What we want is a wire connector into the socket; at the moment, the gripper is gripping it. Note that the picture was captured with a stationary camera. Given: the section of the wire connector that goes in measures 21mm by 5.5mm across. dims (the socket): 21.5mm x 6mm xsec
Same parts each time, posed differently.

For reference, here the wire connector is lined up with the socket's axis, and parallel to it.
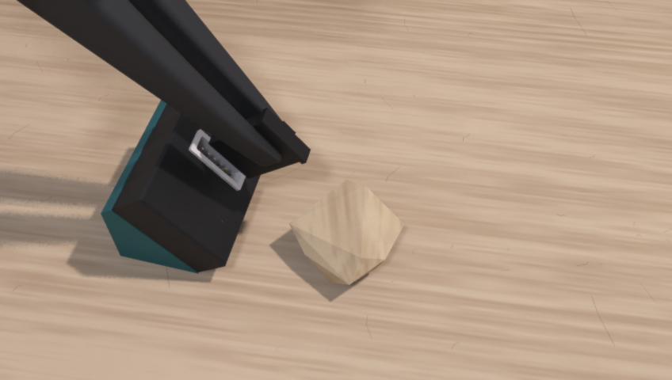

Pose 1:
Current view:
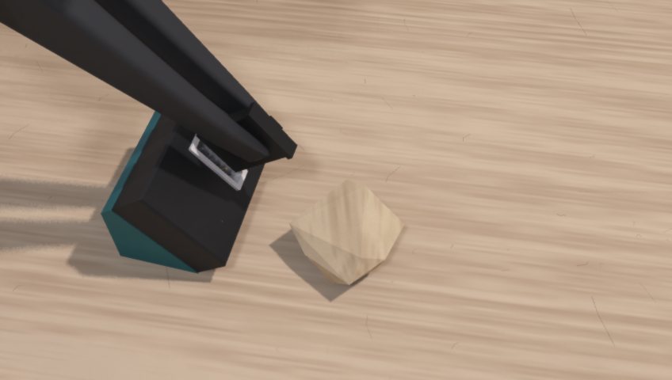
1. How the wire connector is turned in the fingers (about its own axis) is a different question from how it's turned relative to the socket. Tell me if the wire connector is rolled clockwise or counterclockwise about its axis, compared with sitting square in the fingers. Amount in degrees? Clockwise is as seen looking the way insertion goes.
Clockwise, 6°

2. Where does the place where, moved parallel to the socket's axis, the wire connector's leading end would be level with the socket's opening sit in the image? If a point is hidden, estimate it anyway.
[214, 151]

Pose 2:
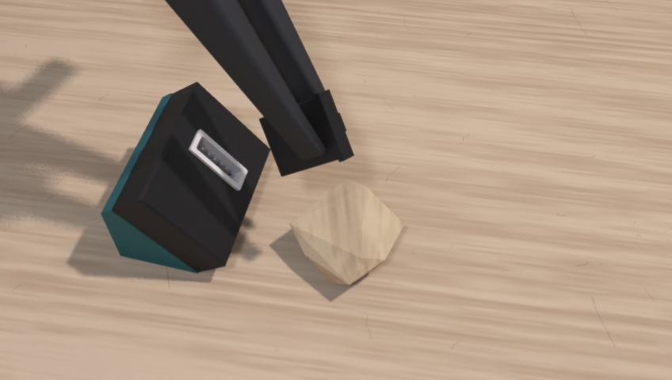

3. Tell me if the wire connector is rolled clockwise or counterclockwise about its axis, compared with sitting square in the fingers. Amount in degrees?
Clockwise, 18°

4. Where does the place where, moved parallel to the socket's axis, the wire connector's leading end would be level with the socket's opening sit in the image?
[223, 164]

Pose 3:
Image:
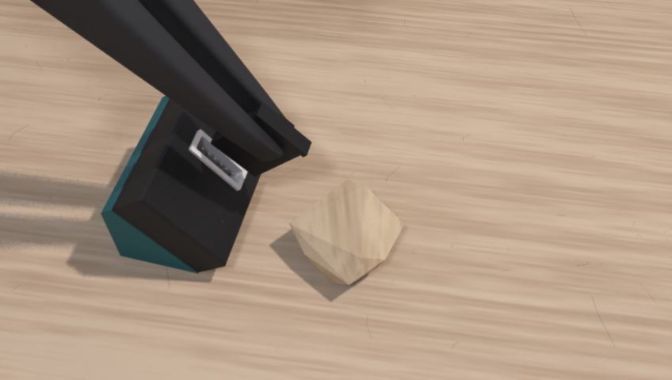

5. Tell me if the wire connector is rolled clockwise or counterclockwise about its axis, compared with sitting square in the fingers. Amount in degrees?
0°

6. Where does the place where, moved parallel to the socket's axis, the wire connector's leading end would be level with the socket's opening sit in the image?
[220, 160]

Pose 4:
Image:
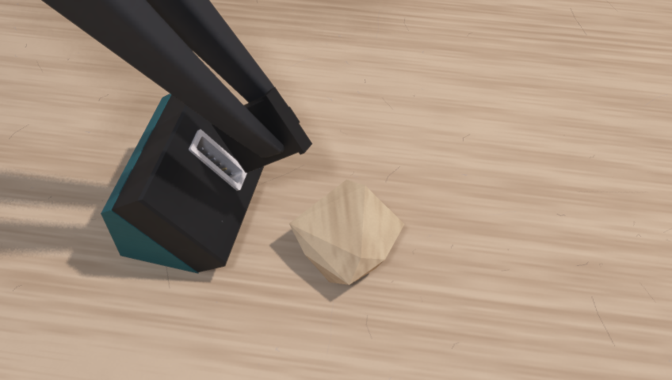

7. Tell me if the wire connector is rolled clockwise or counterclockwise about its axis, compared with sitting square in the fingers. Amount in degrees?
Clockwise, 19°

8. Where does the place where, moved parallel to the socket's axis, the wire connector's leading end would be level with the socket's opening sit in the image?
[210, 153]

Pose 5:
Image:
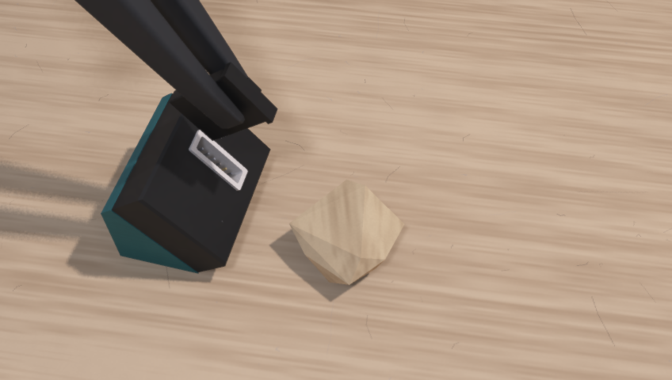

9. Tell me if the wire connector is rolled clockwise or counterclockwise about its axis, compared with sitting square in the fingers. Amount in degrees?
Counterclockwise, 7°

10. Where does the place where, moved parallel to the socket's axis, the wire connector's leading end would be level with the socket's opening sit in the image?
[175, 124]

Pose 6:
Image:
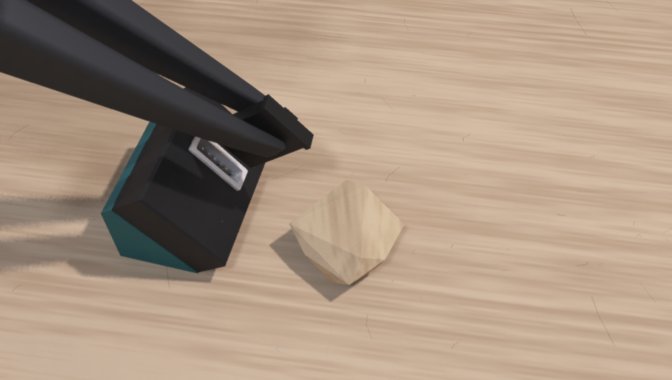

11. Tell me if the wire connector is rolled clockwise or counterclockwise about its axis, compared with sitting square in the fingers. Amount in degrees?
Clockwise, 9°

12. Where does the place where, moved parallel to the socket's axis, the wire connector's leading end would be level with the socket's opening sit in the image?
[212, 153]

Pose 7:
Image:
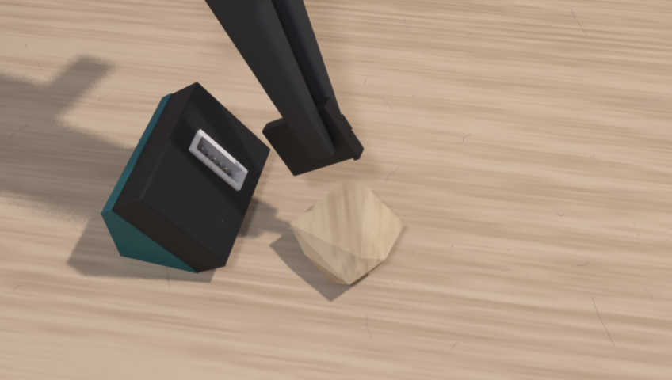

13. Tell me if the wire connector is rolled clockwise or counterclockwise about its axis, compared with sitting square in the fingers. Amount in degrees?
Counterclockwise, 5°

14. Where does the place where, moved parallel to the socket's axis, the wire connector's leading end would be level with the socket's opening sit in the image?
[240, 164]
